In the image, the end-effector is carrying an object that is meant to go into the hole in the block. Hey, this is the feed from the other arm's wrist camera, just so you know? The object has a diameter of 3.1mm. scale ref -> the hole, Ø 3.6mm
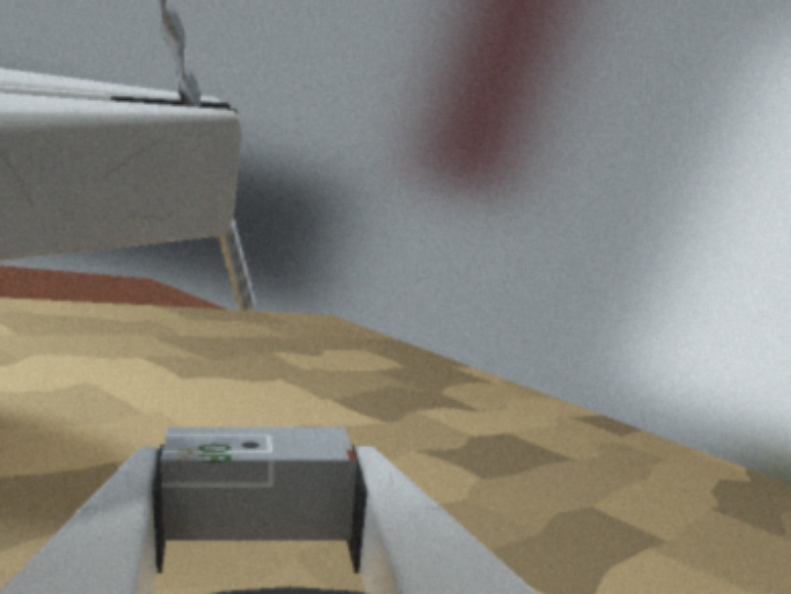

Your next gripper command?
Tilt the object's back end 14° right and 16° away from the camera, pivoting on its leading end. Move the object 0.9 mm right and 2.4 mm towards the camera. Then guide it straight in.
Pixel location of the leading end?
[247, 307]
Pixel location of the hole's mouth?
[250, 445]
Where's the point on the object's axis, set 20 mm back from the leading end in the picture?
[216, 193]
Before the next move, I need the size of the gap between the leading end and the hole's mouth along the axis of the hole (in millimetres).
24.4 mm
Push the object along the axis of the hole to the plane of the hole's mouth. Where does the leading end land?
[246, 440]
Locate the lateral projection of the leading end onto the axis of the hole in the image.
[252, 310]
